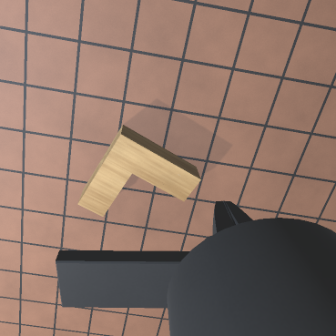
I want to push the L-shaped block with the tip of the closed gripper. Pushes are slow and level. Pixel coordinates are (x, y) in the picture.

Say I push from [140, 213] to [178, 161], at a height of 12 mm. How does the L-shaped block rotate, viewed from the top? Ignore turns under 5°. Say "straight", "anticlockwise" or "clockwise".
anticlockwise
